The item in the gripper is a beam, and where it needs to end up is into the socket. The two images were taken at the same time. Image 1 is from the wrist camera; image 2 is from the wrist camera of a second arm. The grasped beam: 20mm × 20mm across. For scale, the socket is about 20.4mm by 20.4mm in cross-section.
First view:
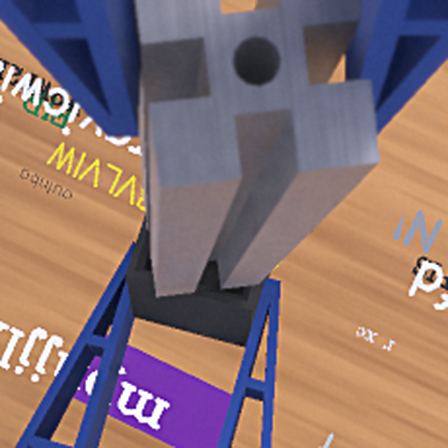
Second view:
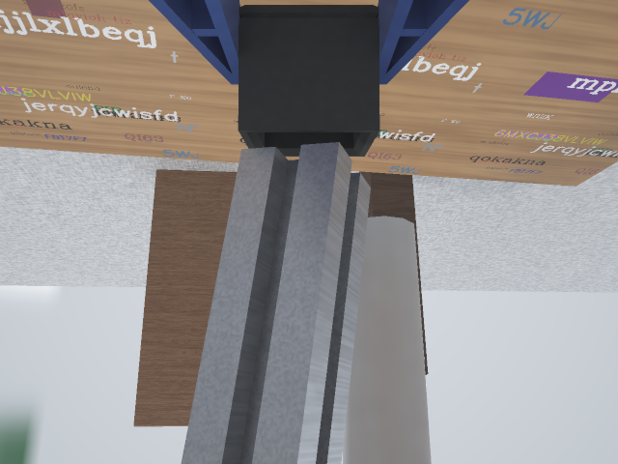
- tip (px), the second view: [308, 169]
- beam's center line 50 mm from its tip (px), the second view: [270, 433]
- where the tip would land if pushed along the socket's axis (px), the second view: [308, 141]
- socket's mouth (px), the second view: [309, 145]

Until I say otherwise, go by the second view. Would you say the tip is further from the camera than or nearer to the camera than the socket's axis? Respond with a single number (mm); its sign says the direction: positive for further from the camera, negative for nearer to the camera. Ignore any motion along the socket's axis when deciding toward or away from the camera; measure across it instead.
-4
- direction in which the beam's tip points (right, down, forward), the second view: [0.13, -0.94, 0.30]

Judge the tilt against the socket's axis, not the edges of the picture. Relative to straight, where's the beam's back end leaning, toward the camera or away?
It's leaning toward the camera.
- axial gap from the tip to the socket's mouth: 6 mm
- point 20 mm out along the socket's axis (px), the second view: [309, 241]
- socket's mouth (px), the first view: [206, 233]
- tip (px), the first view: [201, 238]

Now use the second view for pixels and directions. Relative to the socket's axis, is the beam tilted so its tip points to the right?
yes

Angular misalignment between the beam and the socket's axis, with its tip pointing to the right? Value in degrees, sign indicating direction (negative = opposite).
8

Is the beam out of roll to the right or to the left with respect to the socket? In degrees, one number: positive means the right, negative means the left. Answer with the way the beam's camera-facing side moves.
-24

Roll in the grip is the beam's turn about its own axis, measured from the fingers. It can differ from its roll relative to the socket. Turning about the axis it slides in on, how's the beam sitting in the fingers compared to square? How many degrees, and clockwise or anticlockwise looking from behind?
7 degrees anticlockwise

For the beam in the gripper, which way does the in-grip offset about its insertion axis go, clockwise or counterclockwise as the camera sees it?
counterclockwise
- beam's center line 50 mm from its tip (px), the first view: [216, 189]
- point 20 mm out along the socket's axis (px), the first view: [205, 185]
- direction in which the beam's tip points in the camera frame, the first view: [-0.06, -0.07, 1.00]
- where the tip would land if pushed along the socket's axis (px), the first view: [201, 251]
